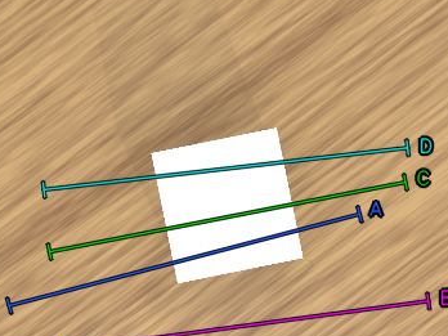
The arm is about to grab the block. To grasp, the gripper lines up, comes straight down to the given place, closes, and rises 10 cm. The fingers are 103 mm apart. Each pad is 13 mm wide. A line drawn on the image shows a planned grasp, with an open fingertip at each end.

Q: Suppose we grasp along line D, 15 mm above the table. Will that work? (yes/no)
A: yes
